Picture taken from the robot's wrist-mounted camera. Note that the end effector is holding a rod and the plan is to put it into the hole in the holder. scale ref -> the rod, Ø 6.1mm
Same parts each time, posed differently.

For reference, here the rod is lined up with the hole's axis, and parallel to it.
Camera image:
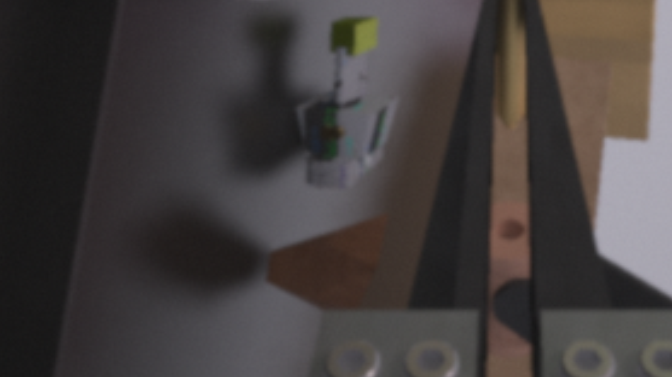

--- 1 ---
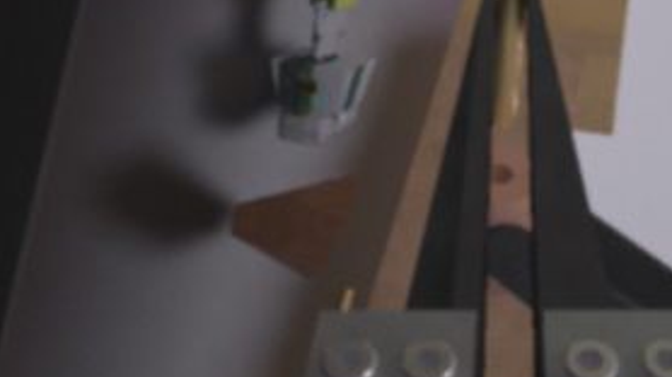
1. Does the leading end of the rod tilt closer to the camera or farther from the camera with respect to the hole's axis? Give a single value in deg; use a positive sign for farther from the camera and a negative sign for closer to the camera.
0

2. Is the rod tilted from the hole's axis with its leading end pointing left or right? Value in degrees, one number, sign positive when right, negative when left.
0

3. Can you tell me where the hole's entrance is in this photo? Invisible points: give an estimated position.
[498, 173]

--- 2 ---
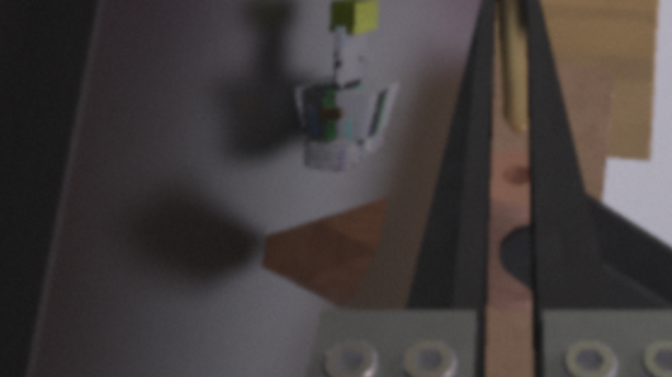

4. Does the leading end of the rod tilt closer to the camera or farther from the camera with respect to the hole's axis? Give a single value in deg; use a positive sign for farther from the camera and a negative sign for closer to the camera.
-3

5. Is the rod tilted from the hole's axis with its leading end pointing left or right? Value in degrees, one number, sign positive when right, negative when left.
3

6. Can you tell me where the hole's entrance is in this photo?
[517, 175]

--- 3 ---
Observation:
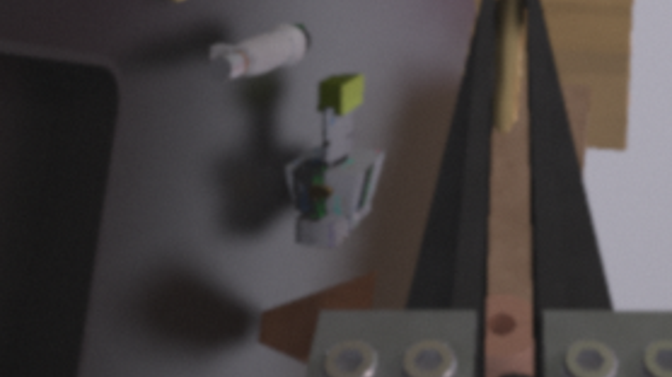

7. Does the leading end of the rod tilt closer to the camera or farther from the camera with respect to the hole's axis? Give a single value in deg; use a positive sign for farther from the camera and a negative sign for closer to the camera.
-6

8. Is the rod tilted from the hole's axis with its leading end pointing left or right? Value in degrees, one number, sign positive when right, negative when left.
-3

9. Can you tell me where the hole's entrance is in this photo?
[501, 324]

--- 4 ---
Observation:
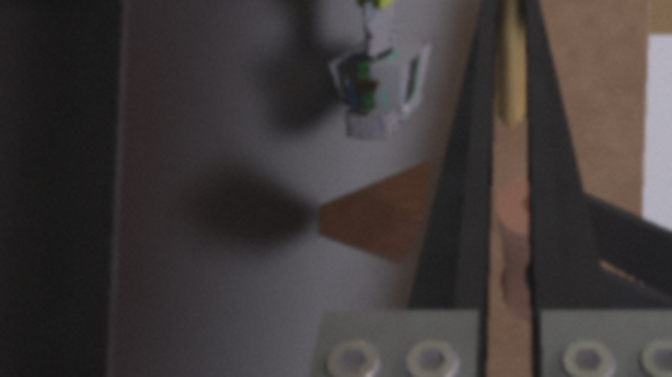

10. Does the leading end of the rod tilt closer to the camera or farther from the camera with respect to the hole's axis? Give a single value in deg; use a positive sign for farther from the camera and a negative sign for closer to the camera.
-6

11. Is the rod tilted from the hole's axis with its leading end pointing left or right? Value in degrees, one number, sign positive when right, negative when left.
-6

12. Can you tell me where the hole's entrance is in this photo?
[536, 202]

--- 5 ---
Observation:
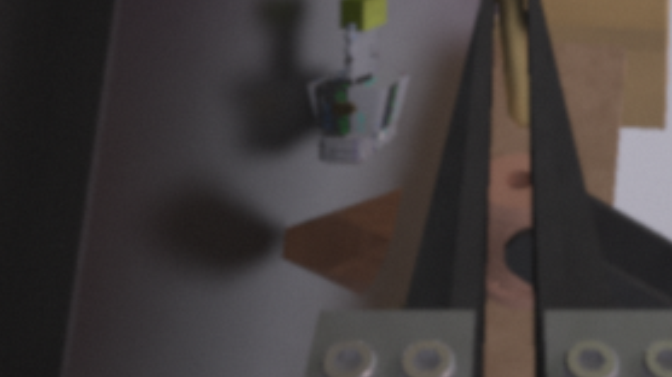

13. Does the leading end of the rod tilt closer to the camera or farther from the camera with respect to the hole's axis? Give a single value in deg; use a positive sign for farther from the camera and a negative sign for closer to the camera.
0

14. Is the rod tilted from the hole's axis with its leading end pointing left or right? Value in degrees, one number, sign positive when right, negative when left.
3

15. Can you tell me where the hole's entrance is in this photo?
[519, 179]

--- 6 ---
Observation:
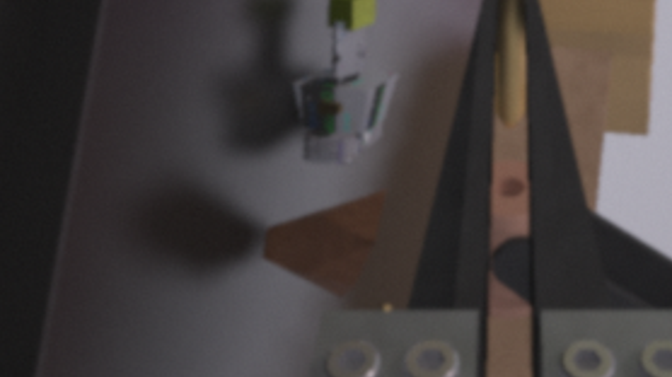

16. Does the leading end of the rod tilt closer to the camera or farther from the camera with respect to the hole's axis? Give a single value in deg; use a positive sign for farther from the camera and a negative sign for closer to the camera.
0

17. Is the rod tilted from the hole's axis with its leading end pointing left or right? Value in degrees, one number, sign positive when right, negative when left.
0

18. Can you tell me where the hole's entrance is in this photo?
[509, 187]

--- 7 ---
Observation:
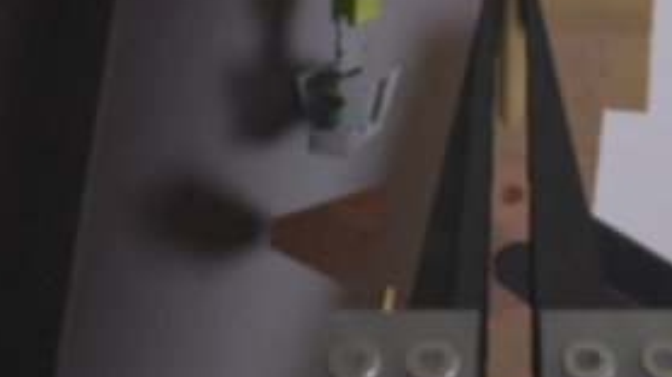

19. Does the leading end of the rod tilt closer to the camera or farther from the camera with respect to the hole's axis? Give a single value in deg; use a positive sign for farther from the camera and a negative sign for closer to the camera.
-2

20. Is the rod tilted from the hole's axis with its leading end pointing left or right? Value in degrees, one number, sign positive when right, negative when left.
0

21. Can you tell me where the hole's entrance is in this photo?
[510, 194]
